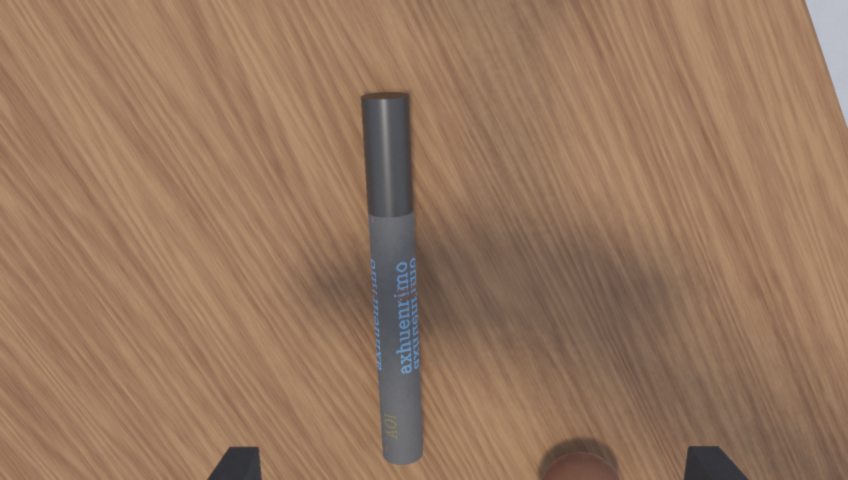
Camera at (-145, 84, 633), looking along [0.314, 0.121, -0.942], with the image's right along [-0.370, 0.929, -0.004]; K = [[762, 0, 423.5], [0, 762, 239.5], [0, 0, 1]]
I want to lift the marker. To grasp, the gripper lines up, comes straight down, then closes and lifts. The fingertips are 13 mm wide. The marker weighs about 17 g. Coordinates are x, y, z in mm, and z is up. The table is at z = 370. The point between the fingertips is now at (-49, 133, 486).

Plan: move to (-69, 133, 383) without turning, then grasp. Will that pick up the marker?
No

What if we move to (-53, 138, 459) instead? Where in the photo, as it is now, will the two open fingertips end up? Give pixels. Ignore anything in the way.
(303, 393) and (674, 393)

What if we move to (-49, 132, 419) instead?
(302, 333) and (613, 332)
